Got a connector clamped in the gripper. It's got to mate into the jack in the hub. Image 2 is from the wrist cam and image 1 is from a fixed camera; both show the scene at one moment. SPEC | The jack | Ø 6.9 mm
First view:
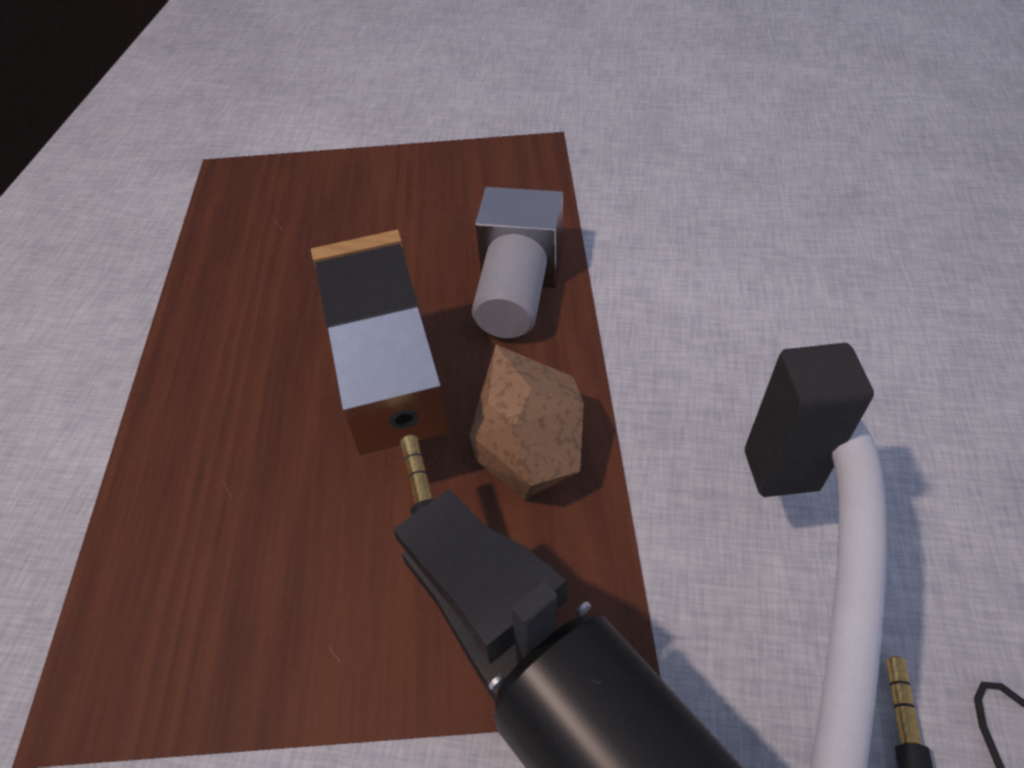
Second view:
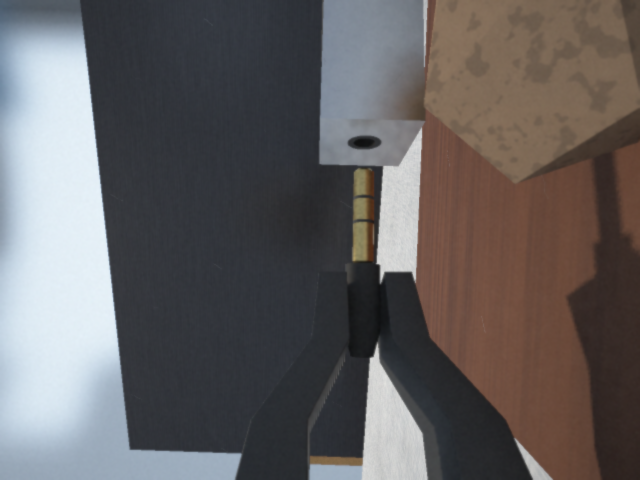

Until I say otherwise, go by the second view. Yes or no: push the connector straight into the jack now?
Yes. It's lined up and straight, so guide it straight in.
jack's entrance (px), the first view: (404, 419)
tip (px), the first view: (408, 438)
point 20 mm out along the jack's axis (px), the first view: (414, 462)
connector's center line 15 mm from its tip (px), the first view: (416, 472)
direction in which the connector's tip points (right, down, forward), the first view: [-0.27, -0.74, 0.61]
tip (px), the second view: (364, 170)
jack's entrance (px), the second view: (364, 142)
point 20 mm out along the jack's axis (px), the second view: (363, 203)
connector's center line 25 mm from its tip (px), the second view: (363, 248)
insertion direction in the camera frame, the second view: [0.03, -0.99, 0.17]
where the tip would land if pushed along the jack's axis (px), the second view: (364, 142)
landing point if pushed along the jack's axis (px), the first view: (404, 419)
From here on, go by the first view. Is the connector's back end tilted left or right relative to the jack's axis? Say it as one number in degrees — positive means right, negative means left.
0
